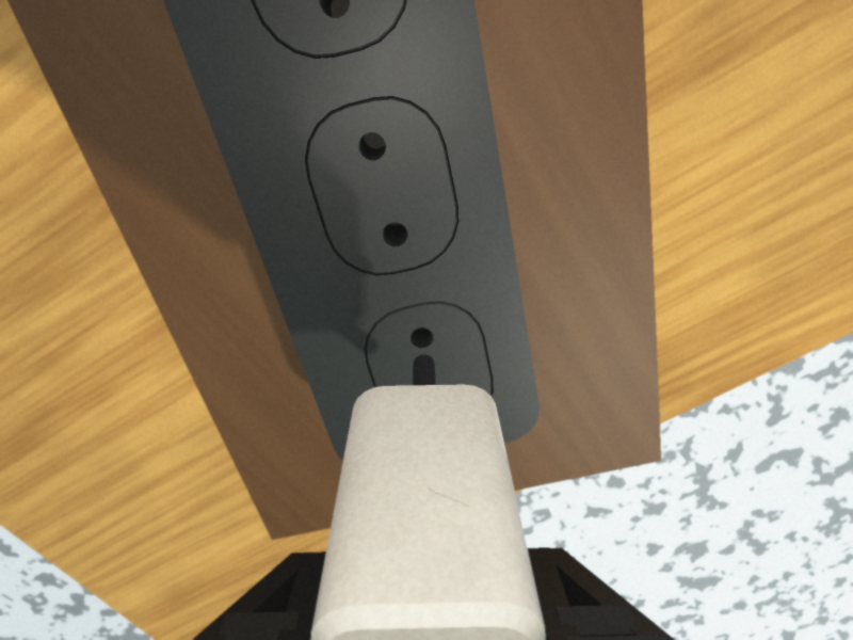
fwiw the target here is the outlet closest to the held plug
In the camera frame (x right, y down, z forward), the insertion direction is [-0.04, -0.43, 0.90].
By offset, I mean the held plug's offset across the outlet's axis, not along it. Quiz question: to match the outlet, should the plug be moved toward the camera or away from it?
Away from it
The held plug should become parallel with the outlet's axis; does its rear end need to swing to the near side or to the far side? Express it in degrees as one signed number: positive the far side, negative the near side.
-1
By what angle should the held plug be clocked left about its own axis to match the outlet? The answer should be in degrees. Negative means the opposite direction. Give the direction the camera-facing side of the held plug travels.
+12
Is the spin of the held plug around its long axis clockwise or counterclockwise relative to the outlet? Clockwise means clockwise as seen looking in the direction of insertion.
Clockwise
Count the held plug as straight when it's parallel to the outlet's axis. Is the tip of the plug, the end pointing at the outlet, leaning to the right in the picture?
Yes
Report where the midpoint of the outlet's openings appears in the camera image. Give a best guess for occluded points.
(430, 371)
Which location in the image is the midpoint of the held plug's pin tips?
(424, 401)
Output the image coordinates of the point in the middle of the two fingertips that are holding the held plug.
(427, 579)
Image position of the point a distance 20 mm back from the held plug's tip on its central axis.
(425, 466)
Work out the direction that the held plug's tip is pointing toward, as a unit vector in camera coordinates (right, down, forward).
[-0.01, -0.45, 0.89]
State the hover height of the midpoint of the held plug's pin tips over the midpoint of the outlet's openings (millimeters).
20.3 mm
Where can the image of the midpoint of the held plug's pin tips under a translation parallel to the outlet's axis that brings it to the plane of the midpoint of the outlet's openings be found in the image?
(421, 354)
